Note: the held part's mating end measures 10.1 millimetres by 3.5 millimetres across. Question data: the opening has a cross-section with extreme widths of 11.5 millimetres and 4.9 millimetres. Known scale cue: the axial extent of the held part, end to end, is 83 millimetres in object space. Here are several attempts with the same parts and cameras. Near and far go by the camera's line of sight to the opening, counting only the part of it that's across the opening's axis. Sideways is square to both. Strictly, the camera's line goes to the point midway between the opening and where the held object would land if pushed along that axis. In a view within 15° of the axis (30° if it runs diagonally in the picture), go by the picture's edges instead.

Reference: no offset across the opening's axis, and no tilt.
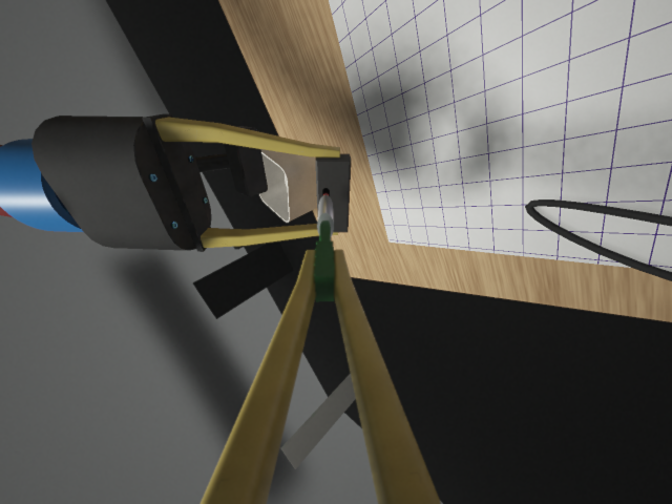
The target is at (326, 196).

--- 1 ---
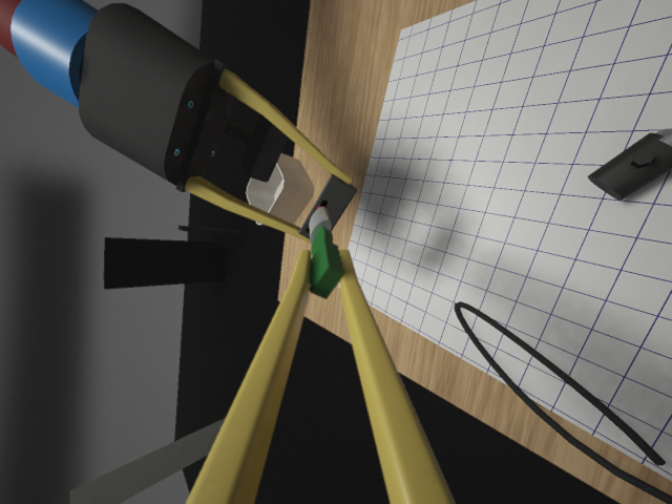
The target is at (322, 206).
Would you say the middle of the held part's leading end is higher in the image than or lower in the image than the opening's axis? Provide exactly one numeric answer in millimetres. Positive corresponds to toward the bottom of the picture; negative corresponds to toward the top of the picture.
-1.2
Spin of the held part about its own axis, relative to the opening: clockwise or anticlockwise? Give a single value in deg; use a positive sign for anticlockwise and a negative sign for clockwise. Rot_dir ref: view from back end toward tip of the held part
-1
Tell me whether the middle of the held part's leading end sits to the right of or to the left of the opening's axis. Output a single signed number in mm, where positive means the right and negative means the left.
-1.4
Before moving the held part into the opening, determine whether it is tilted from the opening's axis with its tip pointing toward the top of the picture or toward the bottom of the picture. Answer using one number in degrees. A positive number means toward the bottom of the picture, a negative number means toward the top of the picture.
-4
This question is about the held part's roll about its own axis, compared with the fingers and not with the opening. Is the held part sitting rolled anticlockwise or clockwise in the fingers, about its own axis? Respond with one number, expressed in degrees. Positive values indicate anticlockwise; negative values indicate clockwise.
-32
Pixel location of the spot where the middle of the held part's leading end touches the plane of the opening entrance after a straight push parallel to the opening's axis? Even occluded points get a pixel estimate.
(320, 205)
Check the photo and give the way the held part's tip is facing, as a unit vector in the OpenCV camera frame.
[-0.11, -0.47, 0.88]

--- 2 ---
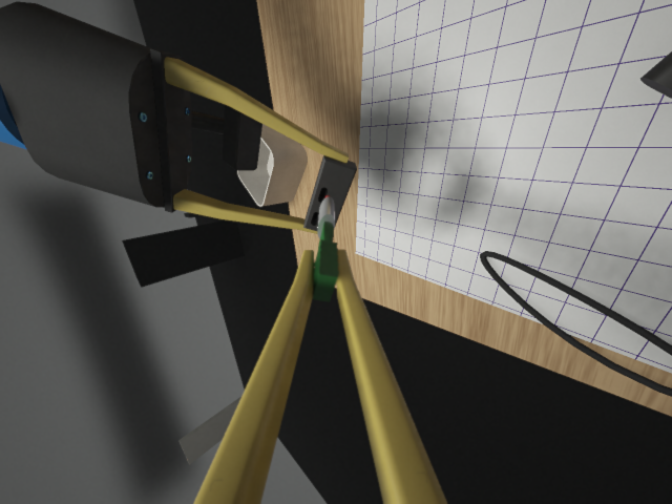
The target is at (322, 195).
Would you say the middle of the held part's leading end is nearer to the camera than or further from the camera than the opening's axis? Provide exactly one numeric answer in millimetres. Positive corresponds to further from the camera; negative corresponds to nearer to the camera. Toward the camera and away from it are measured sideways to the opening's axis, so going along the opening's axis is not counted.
0.9
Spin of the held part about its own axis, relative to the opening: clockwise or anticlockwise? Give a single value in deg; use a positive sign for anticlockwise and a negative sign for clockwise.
4
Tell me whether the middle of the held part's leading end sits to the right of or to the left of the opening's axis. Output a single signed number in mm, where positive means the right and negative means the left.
2.8
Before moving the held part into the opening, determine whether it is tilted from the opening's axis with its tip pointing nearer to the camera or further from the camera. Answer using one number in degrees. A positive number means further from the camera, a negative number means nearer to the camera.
1
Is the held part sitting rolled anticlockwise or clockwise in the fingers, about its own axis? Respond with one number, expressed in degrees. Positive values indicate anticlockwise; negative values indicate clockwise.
-14
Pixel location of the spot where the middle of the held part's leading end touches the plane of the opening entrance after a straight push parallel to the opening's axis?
(326, 196)
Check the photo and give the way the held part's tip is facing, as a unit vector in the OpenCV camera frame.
[-0.02, -0.57, 0.82]

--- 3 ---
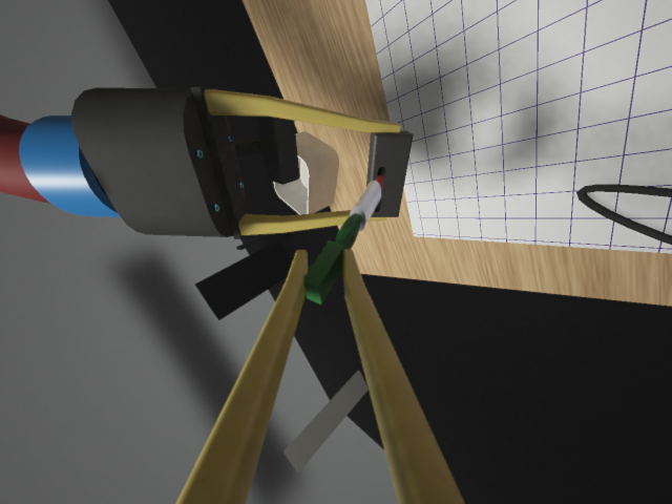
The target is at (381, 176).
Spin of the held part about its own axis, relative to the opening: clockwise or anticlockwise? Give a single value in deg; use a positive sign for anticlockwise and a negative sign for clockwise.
0
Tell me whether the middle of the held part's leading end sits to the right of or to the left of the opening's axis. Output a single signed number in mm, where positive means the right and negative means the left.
-2.4
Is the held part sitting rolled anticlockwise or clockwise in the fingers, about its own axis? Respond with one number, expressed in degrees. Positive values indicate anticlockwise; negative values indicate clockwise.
4
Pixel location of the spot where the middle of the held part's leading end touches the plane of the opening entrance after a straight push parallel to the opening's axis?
(376, 176)
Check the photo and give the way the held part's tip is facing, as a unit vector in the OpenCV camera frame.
[0.43, -0.70, 0.57]

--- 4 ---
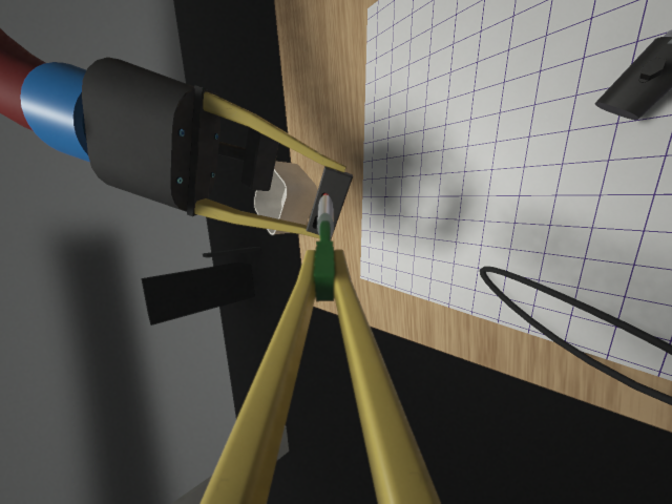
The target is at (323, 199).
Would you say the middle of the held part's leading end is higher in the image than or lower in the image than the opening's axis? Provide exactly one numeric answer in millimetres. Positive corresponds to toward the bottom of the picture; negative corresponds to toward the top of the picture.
-6.2
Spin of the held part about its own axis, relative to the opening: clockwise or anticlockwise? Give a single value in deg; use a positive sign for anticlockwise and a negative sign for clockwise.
18
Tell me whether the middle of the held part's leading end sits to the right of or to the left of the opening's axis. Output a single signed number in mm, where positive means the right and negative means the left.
4.2
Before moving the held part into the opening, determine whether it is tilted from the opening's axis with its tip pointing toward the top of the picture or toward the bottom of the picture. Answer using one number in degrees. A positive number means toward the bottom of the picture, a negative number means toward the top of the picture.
-11
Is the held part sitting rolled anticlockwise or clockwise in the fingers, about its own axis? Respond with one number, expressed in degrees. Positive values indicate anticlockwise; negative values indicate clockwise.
0
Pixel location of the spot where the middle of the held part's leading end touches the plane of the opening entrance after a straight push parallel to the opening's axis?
(328, 192)
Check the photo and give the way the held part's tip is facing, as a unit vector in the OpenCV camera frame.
[-0.03, -0.58, 0.81]

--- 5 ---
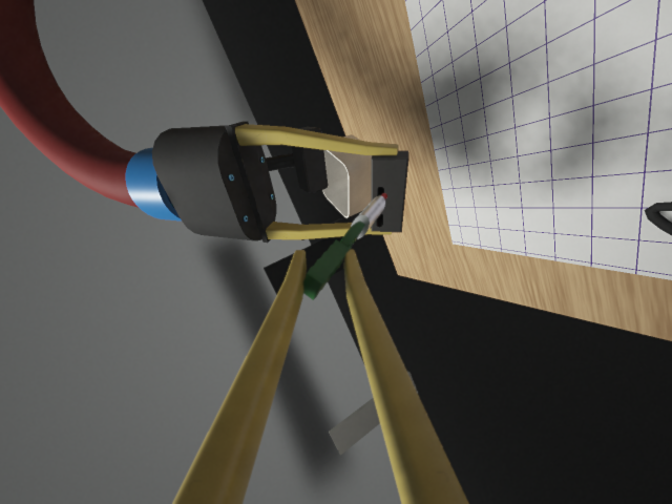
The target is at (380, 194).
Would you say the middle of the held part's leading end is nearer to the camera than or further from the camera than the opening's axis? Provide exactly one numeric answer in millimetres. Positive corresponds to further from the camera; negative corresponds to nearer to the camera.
-2.7
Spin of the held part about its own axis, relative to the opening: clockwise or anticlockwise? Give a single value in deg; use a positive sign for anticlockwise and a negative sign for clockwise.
-28
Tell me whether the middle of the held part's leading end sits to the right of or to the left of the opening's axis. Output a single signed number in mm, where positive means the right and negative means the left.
1.8
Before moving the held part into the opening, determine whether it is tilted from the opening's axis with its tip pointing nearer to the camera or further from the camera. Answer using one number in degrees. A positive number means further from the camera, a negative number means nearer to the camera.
-3
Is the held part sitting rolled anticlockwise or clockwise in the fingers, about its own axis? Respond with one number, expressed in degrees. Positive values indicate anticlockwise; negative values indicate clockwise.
-21
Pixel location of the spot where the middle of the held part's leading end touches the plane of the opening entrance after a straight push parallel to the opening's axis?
(383, 191)
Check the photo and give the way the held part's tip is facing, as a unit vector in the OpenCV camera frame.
[0.47, -0.56, 0.68]

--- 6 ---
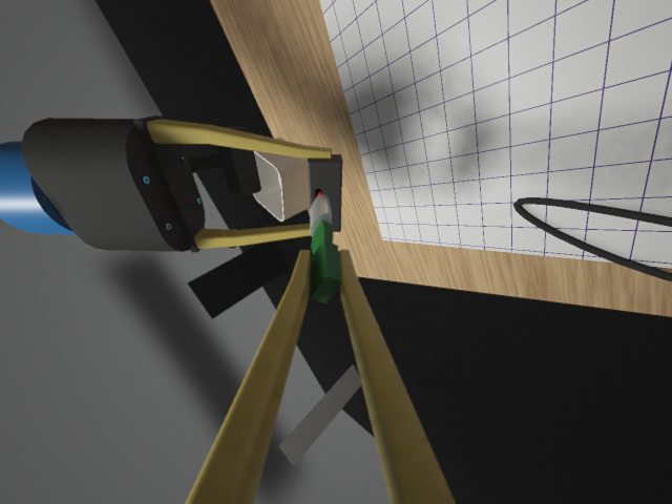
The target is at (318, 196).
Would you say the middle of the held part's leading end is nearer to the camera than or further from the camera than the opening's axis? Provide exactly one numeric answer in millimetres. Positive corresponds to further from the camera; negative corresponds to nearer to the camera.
-3.1
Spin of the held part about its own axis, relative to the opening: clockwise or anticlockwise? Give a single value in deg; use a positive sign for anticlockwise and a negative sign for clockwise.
-32
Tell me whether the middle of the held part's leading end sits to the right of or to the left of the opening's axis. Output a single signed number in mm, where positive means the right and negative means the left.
0.2
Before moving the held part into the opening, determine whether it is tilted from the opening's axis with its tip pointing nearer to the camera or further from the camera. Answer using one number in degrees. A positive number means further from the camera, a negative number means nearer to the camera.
-1
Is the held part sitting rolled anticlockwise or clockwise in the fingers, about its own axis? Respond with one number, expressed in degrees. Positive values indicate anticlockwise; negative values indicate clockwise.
-32
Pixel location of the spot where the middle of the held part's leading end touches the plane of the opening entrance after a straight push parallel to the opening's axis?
(318, 192)
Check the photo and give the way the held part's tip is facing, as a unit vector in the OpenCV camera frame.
[-0.09, -0.60, 0.79]

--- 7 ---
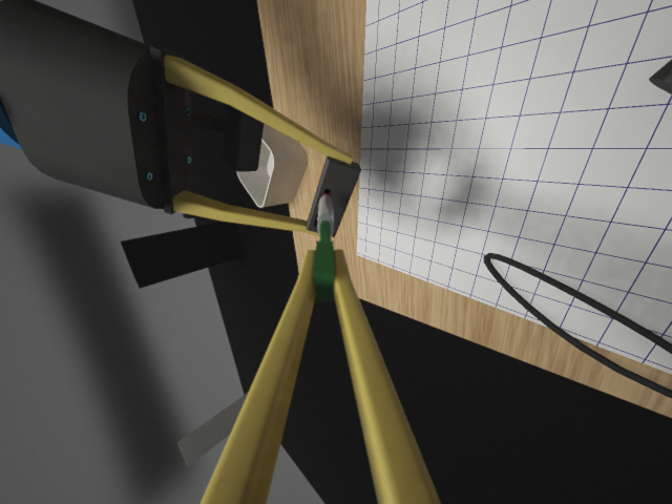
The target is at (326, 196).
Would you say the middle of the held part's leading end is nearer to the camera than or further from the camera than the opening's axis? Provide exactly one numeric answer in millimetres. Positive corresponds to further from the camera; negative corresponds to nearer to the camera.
0.2
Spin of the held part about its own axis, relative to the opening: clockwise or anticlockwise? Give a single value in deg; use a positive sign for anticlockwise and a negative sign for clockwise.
18
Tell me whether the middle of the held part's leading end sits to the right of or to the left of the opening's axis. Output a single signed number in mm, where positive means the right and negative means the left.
0.0
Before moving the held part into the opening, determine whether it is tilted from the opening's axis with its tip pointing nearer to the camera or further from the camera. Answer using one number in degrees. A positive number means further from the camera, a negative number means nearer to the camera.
0
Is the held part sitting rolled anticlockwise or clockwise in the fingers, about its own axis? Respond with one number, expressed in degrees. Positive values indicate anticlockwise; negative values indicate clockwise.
0
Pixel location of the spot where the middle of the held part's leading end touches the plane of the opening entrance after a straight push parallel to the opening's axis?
(326, 197)
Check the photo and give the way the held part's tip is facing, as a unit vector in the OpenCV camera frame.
[-0.03, -0.58, 0.81]
